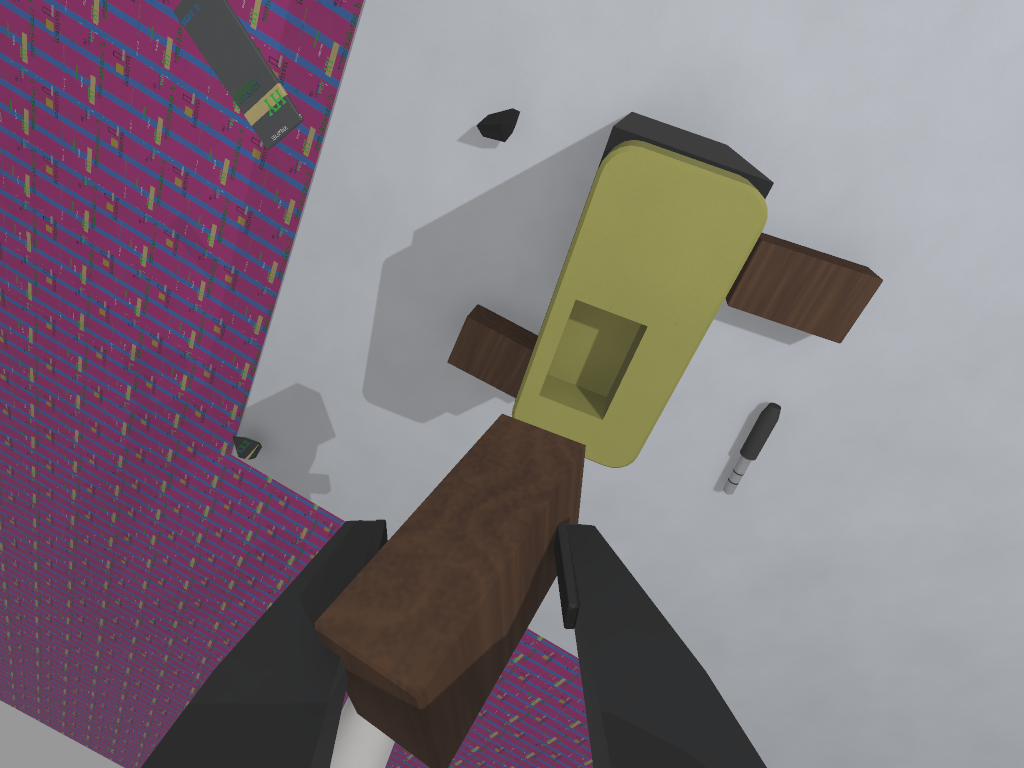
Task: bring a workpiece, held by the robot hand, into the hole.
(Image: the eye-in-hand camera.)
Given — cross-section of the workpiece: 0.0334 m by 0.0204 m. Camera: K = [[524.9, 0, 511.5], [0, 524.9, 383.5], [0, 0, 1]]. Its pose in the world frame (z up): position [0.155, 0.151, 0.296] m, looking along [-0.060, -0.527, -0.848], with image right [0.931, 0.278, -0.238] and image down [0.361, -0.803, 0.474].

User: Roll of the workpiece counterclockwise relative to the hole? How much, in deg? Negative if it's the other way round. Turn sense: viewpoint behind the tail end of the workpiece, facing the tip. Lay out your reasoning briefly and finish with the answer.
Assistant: Across its tip, its midline runs from (506, 464) to (579, 495)
Matched to the hole, that would run from (507, 458) to (577, 501)
So it's rolled about 14° counterclockwise
So: 14
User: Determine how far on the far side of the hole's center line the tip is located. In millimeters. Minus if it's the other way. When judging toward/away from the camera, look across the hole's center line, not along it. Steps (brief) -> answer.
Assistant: Tip at (542, 479), hole at (590, 362)
Gap along the axis ≈ 48.0 mm
Pushed straight in, it lands at (571, 383)
Its miss has a component of 24.6 px away from the camera
Scale that way ≈ 2.85 px/mm
Offset = 24.6 / 2.85 = 8.6 mm
So: 8.6
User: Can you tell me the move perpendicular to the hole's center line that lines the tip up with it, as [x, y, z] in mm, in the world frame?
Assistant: [2.9, 9.0, 0.0]
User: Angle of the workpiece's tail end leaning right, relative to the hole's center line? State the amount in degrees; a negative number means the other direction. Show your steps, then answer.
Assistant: Tip at (542, 479)
50 mm back along its center line: (406, 671)
If it were straight, that would be at (481, 681)
The difference has a component of 78.3 px left
At about 6.08 px/mm, that's 78.3 / 6.08 = 12.9 mm
Its tail end leans asin(12.9 / 50) = 15° that way, so its tip points right
So: -15
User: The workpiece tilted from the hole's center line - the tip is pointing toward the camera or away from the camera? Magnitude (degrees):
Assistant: Toward, 11°
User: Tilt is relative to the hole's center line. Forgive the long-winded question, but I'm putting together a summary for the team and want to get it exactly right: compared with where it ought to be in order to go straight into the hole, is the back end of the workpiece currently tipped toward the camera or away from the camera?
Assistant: Away
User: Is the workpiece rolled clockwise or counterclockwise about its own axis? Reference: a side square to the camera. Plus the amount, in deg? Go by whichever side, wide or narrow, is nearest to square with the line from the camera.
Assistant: Counterclockwise, 22°
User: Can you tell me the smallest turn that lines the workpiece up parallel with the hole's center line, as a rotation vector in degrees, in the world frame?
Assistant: [-13, 14, 0]
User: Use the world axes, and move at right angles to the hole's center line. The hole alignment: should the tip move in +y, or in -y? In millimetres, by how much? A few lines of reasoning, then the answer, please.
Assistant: Move right ≈ 3.9 mm, along [0.99, 0.11, 0.00]
Move away from the camera ≈ -8.6 mm, along [0.11, -0.99, 0.00]
y: 3.9 × 0.11 + -8.6 × -0.99 = 8.9 mm
So: +y, 8.9 mm
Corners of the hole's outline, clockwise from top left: (575, 299), (647, 326), (602, 420), (538, 395)
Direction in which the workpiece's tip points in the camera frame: [0.50, -0.54, 0.67]
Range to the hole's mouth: 16.2 cm
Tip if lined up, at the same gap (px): (566, 456)
